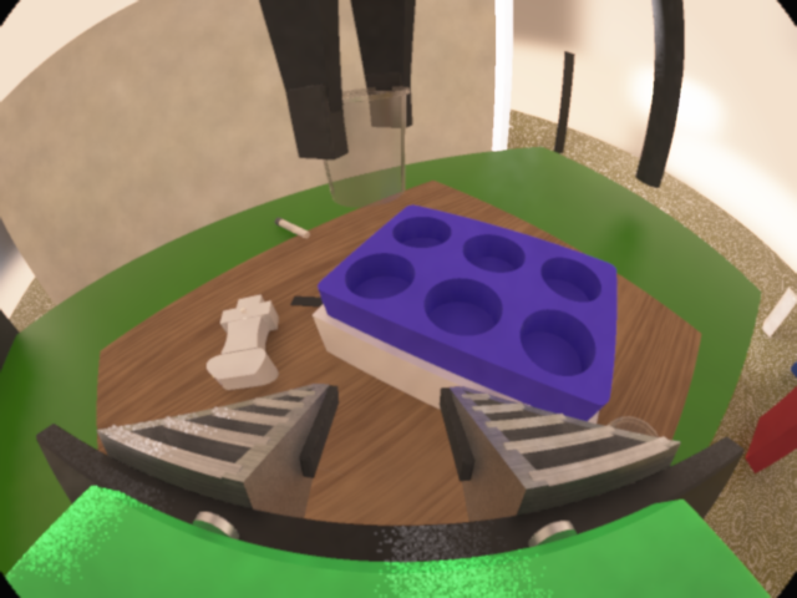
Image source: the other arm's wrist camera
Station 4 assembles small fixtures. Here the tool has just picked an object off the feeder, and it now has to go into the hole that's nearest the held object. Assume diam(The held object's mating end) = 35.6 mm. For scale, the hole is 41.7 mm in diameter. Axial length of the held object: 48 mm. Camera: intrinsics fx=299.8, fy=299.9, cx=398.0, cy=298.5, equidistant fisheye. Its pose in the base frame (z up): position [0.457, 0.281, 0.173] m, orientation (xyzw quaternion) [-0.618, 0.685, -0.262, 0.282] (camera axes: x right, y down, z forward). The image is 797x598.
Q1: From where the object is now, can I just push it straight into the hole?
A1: Yes. It's lined up and straight, so guide it straight in.
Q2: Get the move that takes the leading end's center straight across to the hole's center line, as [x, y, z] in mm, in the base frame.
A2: [0.0, 0.0, 0.0]
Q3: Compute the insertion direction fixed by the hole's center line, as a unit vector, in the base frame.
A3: [0.00, 0.00, -1.00]
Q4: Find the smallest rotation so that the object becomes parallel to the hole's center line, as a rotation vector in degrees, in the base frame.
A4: [0, 0, 0]
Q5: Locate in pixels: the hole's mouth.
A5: (379, 274)
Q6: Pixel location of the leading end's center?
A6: (368, 190)
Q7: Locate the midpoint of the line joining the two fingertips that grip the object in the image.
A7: (361, 138)
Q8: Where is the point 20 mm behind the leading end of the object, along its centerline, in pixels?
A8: (363, 151)
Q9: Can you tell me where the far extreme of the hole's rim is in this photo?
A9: (376, 253)
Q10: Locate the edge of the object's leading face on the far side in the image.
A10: (366, 177)
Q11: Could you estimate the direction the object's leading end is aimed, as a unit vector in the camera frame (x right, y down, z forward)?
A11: [0.06, 0.71, 0.70]
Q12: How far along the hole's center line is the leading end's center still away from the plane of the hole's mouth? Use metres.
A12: 0.0532 m
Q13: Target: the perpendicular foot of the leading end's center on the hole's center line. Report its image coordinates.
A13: (368, 190)
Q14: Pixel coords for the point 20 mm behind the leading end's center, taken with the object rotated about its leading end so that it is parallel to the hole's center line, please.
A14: (363, 151)
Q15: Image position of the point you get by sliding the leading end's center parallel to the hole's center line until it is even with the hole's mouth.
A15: (379, 274)
